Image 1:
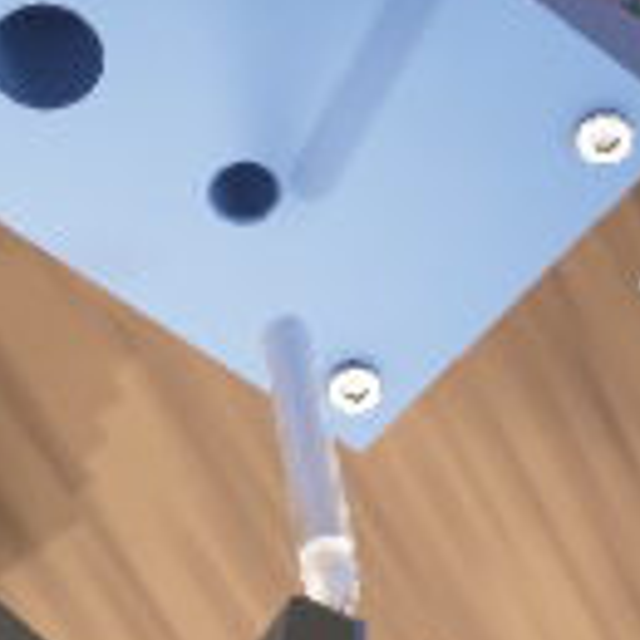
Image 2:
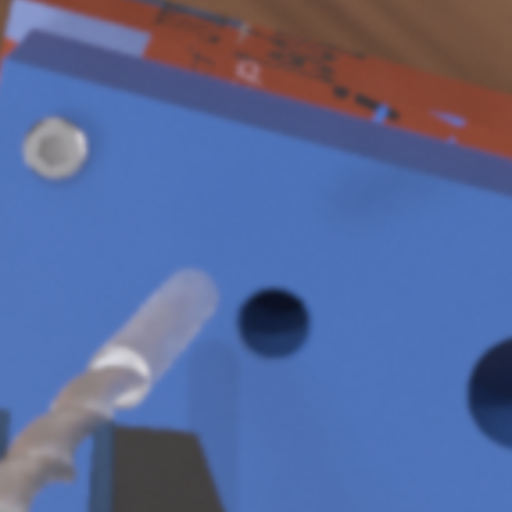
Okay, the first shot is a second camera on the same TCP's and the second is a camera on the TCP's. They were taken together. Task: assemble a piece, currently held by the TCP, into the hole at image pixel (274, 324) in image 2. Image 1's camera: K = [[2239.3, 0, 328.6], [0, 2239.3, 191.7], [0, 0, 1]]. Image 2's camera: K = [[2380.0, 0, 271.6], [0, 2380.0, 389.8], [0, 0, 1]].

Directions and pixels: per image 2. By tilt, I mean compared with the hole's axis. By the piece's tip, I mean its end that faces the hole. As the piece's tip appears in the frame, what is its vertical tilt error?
Tip tilted down

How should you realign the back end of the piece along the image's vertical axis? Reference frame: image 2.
Tilt it down

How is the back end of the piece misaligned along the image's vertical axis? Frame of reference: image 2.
Tilted up

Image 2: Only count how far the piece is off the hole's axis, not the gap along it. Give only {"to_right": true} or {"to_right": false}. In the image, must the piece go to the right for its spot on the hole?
{"to_right": true}

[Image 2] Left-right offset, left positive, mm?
5.6 mm

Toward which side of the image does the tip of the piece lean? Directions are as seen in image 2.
Right

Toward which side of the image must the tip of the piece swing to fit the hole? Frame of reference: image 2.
Left

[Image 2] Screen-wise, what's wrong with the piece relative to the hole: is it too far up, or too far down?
It's too far up on the screen.
